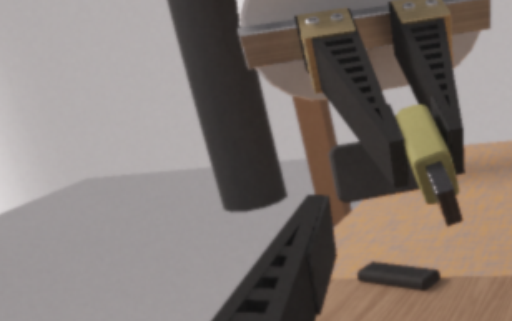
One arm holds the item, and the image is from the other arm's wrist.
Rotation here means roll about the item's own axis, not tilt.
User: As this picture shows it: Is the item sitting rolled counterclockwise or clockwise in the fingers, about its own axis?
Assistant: counterclockwise
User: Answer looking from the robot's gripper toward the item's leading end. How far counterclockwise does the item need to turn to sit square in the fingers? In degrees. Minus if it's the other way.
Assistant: 10
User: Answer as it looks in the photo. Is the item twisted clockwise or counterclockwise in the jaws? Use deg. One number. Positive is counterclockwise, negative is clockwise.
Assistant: 10
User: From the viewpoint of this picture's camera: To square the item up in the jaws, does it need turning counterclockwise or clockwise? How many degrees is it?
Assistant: 10 degrees clockwise
